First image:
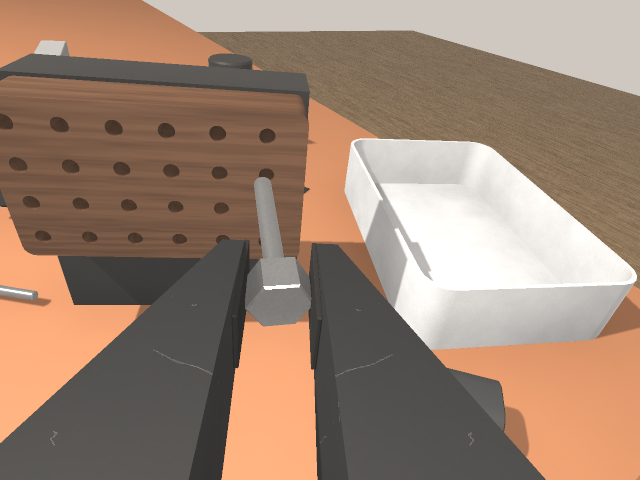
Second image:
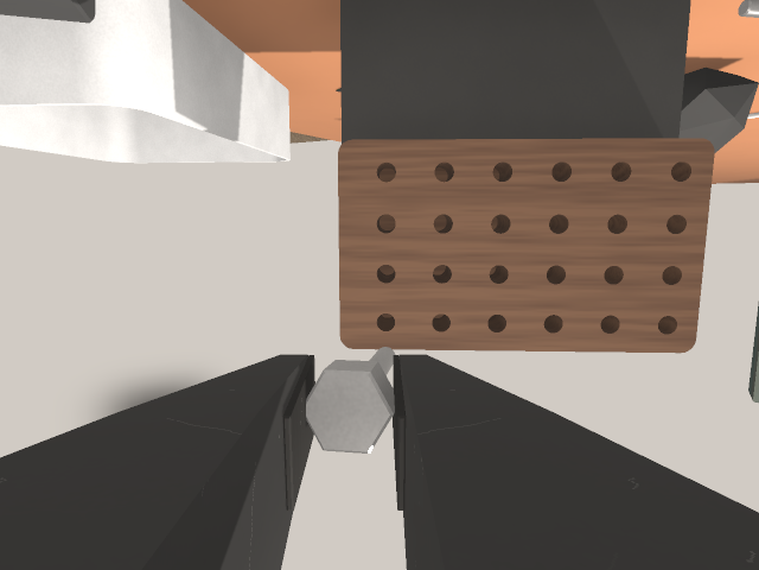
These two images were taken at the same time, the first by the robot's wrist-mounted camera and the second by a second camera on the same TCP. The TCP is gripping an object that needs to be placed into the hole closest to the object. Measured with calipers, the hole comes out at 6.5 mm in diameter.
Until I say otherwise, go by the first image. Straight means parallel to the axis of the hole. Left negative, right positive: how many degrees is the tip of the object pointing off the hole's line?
-6.3°
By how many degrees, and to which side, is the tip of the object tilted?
6.3° to the left
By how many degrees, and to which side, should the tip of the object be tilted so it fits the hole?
6.3° to the right
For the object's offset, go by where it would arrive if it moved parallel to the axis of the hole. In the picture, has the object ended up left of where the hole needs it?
Yes
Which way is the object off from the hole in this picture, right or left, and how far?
Left, 1.1 mm
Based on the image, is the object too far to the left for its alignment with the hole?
Yes
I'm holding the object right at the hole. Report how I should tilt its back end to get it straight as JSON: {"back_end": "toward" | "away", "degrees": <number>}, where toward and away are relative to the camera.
{"back_end": "toward", "degrees": 5.9}
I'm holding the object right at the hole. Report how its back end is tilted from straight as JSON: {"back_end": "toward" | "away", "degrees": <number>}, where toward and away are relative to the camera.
{"back_end": "away", "degrees": 5.9}
